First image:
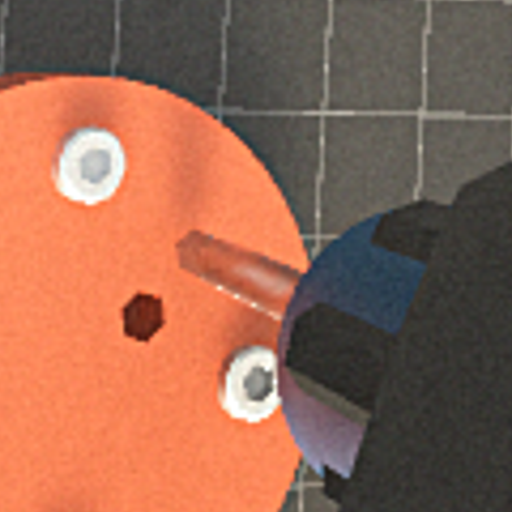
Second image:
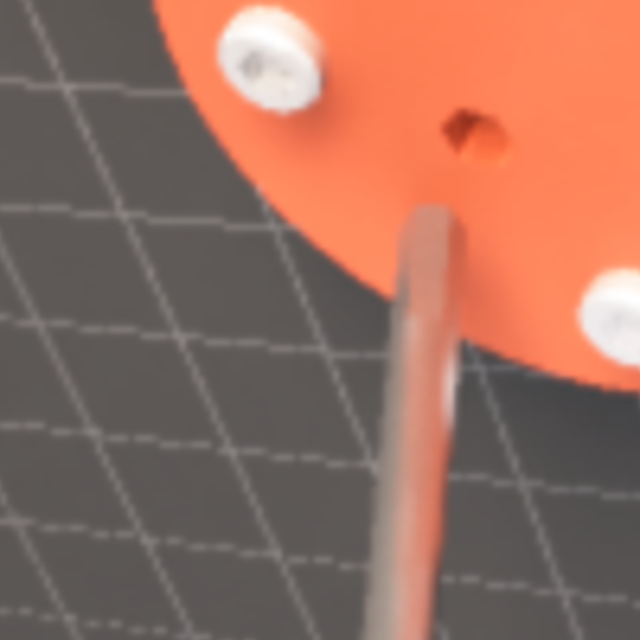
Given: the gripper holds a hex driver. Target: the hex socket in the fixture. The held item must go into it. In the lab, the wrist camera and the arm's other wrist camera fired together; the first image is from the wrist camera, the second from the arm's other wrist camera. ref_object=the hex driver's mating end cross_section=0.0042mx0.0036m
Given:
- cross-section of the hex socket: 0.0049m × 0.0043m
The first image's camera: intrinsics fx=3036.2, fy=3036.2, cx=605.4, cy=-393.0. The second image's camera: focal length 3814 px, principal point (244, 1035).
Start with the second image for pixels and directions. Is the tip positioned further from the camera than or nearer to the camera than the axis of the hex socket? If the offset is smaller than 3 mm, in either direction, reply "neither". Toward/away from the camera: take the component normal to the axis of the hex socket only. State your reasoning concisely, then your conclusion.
The second image: tip at (433, 225), hex socket at (477, 138)
The first image: tip at (195, 251), hex socket at (143, 316)
Let g be the gap along the axis, d the offset away from the second image's camera, and s the offset to the right in the second image
s ≈ 0.0 mm
In the second image it looks 5.8 mm out along the axis: 0.78 g + 0.63 d = 5.8
In the first image it looks -6.6 mm across the axis (down is positive): -0.92 d - 0.39 s = -6.6
Solving: g = 1.6 mm, d = 7.2 mm
Final answer: Further

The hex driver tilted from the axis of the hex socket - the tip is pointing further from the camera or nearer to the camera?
Further

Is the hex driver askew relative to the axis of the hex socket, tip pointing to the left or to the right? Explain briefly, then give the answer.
Tip at (433, 225)
30 mm back along its center line: (403, 593)
If it were straight, that would be at (241, 597)
The difference has a component of 140.8 px to the right
At about 17.42 px/mm, that's 140.8 / 17.42 = 8.1 mm
Its rear end leans asin(8.1 / 30) = 16° that way, so its tip points to the left
Final answer: Left

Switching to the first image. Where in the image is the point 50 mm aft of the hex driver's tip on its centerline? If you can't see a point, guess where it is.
(333, 315)

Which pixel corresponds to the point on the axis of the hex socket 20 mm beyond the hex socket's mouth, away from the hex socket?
(263, 341)

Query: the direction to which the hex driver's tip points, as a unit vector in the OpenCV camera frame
[-0.34, 0.10, 0.94]

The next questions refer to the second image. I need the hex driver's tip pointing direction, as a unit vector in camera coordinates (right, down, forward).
[0.08, -0.82, 0.57]

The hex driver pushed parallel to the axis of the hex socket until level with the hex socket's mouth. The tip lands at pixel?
(443, 205)

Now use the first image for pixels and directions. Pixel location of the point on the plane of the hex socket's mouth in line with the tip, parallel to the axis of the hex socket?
(186, 249)
